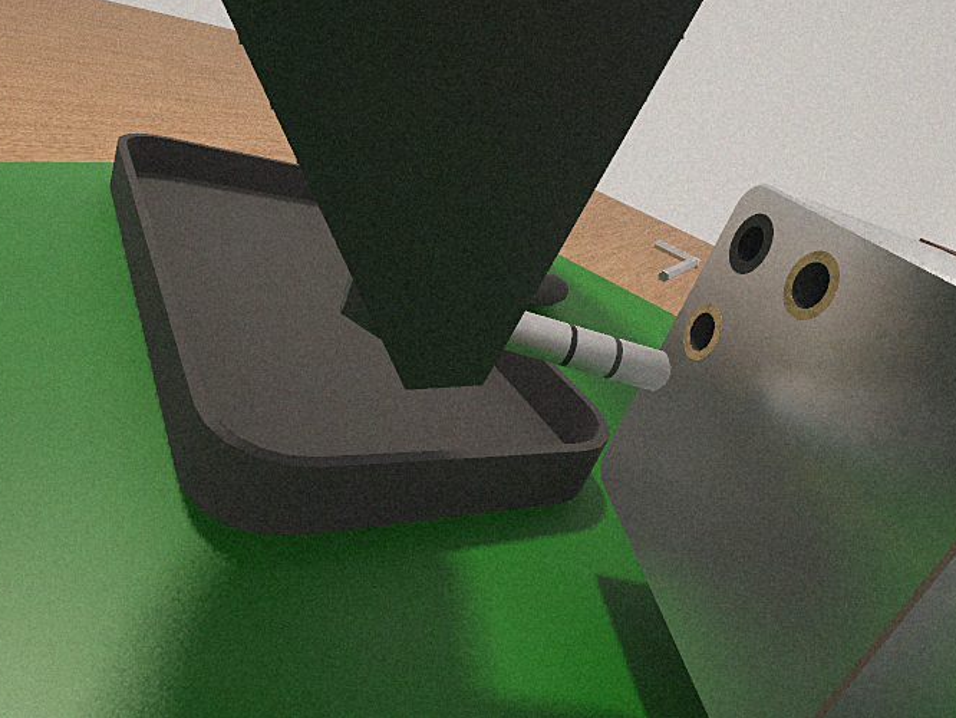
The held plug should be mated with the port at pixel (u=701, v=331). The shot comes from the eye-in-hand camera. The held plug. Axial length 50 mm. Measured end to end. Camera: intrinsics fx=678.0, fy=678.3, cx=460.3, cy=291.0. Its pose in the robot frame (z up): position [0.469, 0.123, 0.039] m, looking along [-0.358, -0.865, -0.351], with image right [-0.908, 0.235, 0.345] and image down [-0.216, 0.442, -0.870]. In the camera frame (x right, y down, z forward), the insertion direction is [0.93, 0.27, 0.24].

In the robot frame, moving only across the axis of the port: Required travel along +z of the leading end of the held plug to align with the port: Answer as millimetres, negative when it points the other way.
5
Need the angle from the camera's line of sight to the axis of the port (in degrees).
57
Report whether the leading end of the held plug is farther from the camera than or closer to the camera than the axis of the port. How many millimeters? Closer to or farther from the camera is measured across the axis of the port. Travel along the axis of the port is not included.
6 mm closer
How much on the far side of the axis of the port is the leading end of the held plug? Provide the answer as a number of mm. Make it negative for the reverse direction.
-6
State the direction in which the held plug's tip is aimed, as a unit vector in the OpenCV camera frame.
[0.93, 0.27, 0.24]
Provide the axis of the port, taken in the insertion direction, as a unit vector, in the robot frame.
[-0.99, 0.13, 0.00]
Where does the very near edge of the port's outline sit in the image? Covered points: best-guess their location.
(713, 334)
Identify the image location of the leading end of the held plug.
(662, 372)
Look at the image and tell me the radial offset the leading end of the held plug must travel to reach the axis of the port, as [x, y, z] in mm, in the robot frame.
[-1.2, -8.8, 5.3]
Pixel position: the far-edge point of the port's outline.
(690, 329)
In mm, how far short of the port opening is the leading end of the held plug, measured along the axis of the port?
9 mm
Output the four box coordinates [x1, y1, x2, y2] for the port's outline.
[689, 312, 714, 350]
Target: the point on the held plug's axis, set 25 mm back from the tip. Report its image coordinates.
(515, 330)
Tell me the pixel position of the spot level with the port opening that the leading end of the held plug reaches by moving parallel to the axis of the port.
(710, 386)
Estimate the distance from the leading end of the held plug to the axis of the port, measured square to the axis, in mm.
10
